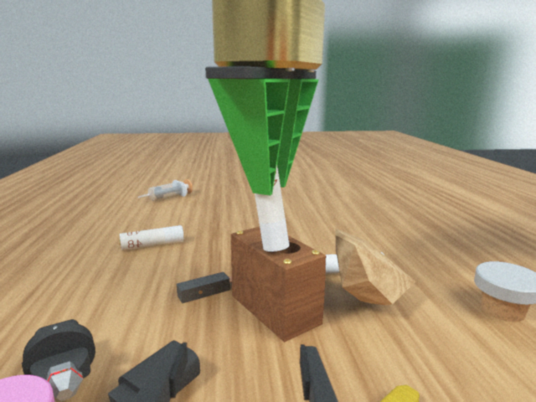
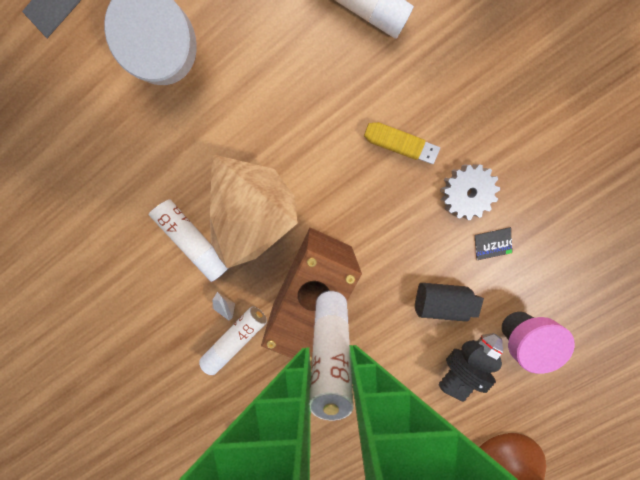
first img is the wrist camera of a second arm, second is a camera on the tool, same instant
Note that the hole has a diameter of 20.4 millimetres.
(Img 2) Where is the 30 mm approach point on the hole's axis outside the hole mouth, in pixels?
(313, 322)

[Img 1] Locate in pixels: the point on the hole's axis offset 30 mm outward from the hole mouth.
(287, 208)

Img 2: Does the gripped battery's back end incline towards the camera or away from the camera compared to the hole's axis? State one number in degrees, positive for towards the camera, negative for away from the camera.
-11.9

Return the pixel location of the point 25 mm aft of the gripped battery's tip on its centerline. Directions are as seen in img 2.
(331, 334)

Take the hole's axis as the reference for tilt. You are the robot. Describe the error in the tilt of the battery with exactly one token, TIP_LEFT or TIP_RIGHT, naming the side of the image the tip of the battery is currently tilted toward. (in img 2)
TIP_RIGHT

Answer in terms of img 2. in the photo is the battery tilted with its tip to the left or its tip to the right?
right

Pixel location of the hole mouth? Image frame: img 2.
(314, 296)

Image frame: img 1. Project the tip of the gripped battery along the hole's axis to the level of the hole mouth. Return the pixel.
(276, 252)

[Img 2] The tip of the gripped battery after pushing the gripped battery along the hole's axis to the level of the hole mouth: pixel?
(331, 300)

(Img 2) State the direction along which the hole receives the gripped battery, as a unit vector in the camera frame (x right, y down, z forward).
[-0.01, -0.27, 0.96]

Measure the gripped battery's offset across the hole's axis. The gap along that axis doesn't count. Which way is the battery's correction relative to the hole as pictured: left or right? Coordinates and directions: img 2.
Left

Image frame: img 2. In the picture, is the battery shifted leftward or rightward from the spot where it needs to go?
It's shifted rightward.

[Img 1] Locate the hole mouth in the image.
(286, 247)

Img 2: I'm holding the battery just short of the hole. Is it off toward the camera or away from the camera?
It's off away from the camera.

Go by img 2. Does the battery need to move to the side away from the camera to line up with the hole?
No

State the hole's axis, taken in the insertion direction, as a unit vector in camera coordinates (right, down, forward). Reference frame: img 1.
[0.00, 0.96, 0.29]

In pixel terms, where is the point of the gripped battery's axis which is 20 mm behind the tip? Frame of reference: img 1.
(272, 220)

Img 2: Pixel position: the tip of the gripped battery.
(331, 303)

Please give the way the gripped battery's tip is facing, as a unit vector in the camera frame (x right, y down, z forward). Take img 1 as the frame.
[0.15, 0.98, 0.15]

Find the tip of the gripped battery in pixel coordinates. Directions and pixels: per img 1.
(276, 247)

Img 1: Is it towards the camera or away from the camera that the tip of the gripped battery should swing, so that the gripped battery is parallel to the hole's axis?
away
